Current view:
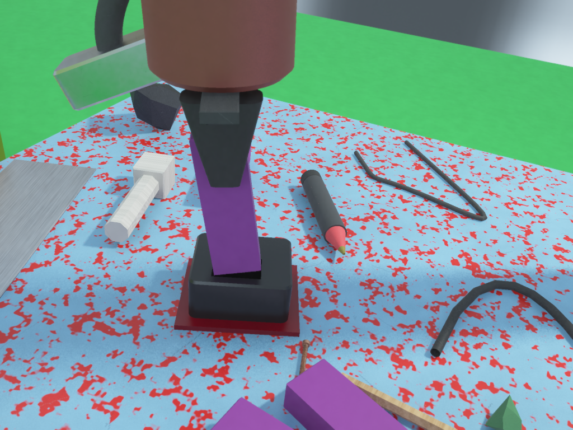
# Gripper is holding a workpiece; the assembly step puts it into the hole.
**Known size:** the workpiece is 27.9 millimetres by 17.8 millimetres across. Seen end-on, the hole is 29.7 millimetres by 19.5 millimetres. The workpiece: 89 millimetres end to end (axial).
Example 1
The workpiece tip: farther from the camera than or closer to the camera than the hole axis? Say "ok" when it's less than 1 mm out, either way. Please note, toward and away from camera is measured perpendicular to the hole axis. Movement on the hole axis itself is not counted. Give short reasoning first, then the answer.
Tip at (237, 264), hole at (237, 267)
Gap along the axis ≈ 2.3 mm
Pushed straight in, it lands at (237, 267)
Its miss has a component of 0.1 px farther from the camera
Scale that way ≈ 1.04 px/mm
Offset = 0.1 / 1.04 = 0.1 mm
Answer: ok
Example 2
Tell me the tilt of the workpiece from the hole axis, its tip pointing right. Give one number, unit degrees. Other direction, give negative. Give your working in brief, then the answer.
Tip at (237, 264)
50 mm back along its center line: (227, 194)
If it were straight, that would be at (241, 193)
The difference has a component of 14.8 px left
At about 1.81 px/mm, that's 14.8 / 1.81 = 8.2 mm
Its top leans asin(8.2 / 50) = 9° that way, so its tip points right
Answer: 9
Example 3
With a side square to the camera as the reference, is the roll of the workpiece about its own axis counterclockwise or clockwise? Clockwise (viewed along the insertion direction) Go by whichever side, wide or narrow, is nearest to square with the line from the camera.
Clockwise
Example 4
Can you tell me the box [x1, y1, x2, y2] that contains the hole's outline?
[211, 256, 261, 279]
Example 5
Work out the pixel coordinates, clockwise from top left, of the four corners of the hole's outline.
(214, 256), (261, 259), (261, 279), (211, 276)
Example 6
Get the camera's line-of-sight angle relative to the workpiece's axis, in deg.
52 degrees
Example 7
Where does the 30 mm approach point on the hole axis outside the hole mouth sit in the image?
(239, 226)
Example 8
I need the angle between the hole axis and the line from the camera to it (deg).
51 degrees
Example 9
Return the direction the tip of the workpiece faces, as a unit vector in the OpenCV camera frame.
[0.07, 0.83, 0.56]
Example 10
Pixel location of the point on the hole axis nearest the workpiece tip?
(237, 264)
